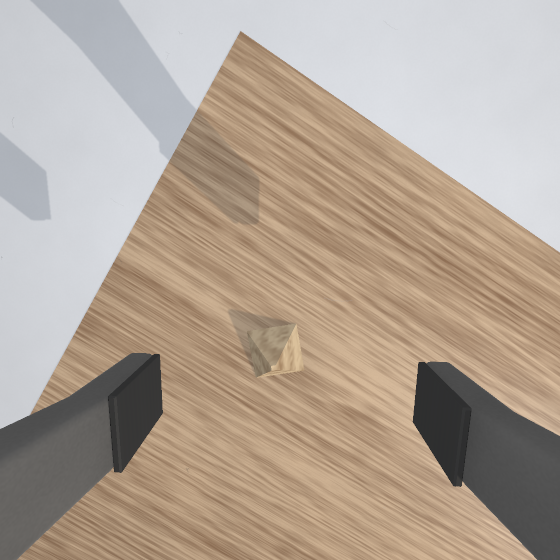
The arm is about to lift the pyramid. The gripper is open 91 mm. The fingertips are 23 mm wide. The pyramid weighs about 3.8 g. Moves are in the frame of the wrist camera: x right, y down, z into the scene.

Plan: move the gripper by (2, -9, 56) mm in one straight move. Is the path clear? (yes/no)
yes

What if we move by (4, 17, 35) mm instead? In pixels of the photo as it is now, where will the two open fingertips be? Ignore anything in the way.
(199, 394) and (391, 401)

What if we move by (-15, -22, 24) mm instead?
(148, 316) and (355, 321)

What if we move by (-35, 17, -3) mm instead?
(61, 435) and (318, 444)

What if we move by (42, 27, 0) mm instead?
(278, 458) and (534, 468)

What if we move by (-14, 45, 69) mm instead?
(182, 421) and (337, 427)

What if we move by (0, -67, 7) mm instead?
(168, 204) and (407, 207)

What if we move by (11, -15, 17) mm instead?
(203, 333) and (423, 339)

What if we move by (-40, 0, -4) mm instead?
(45, 387) and (304, 395)
